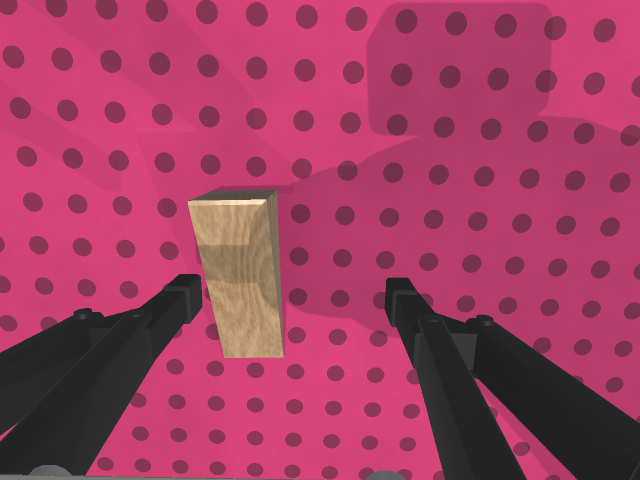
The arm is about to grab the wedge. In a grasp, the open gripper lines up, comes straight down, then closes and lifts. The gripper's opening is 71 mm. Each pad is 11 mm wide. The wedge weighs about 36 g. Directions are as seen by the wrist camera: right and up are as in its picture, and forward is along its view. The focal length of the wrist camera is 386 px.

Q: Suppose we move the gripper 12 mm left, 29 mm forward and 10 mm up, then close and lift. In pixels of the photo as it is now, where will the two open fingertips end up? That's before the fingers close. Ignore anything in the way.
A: (195, 262) and (348, 264)

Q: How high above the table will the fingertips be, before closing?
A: 23 mm

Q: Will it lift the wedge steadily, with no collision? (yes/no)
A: yes

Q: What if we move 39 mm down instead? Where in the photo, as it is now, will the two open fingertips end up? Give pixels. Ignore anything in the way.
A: (202, 390) and (385, 393)

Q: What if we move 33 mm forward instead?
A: (223, 282) and (373, 284)

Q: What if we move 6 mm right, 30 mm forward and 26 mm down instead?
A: (233, 339) and (386, 341)

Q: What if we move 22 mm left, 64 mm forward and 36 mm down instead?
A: (197, 341) and (326, 343)

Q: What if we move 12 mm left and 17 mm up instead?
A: (171, 248) and (354, 251)

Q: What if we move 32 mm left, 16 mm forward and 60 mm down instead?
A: (139, 425) and (304, 428)

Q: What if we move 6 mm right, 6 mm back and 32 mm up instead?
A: (214, 208) and (405, 211)
